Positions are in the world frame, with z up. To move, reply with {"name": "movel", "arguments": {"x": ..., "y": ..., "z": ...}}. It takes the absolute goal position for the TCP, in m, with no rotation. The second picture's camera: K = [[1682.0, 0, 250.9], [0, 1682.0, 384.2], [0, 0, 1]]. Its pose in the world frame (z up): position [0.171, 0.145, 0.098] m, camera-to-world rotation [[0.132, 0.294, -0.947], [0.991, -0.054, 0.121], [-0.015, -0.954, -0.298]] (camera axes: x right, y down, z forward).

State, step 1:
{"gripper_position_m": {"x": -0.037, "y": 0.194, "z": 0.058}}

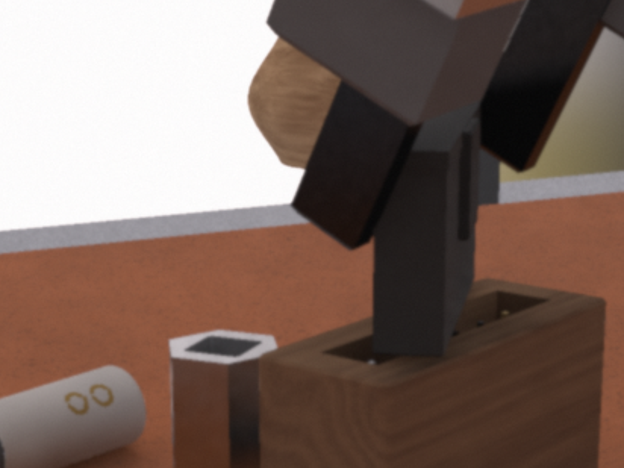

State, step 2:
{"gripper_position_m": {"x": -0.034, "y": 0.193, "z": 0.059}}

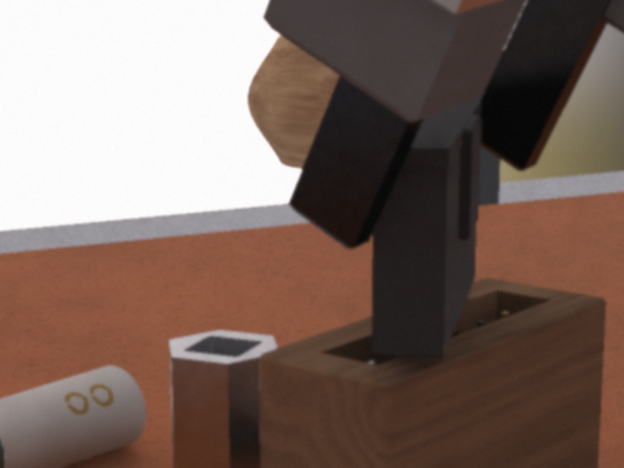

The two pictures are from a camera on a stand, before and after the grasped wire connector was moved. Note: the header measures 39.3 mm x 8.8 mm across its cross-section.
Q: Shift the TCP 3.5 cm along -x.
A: {"name": "movel", "arguments": {"x": -0.069, "y": 0.193, "z": 0.059}}
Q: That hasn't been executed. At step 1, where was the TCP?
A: {"x": -0.037, "y": 0.194, "z": 0.058}
